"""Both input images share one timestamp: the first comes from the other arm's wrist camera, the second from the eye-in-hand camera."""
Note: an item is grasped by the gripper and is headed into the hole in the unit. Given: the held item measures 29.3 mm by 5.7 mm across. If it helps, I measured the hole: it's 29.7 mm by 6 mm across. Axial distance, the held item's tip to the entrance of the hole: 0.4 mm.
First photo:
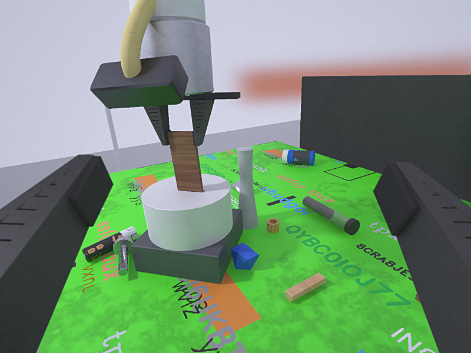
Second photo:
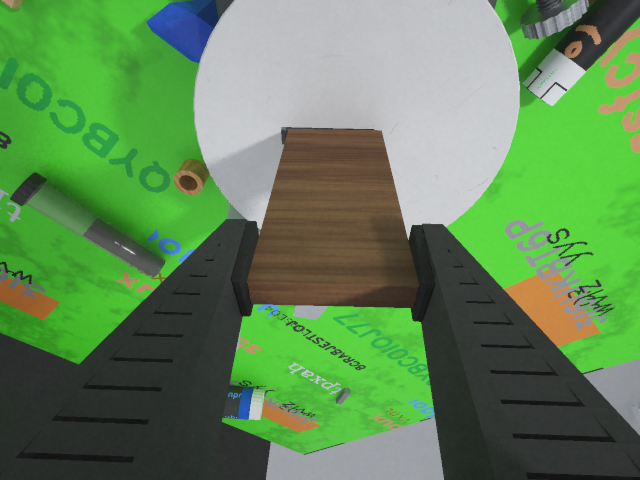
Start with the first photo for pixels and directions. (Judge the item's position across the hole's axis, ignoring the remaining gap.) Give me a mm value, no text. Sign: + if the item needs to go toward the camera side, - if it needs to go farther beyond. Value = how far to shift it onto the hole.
1.1

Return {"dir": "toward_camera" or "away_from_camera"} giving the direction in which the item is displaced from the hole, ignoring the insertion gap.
{"dir": "away_from_camera"}

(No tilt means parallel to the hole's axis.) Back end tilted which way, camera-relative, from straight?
Toward the camera.

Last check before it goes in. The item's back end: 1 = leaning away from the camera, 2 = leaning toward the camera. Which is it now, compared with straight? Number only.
2

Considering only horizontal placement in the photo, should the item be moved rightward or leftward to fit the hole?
It should be moved rightward.

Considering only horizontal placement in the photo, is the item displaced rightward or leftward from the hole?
It's displaced leftward.

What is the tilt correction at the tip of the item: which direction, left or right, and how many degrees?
Left, 2°
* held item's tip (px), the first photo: (190, 190)
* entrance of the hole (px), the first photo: (192, 190)
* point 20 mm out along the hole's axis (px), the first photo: (190, 174)
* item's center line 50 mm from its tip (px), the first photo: (183, 148)
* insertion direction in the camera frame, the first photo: [0.05, 0.93, 0.36]
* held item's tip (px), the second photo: (334, 137)
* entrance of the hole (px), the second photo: (327, 137)
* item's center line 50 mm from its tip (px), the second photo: (333, 231)
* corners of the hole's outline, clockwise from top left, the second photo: (280, 126), (374, 129), (372, 146), (282, 144)
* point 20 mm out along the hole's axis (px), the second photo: (325, 169)
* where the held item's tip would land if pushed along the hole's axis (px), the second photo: (334, 137)
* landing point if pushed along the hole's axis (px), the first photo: (190, 190)
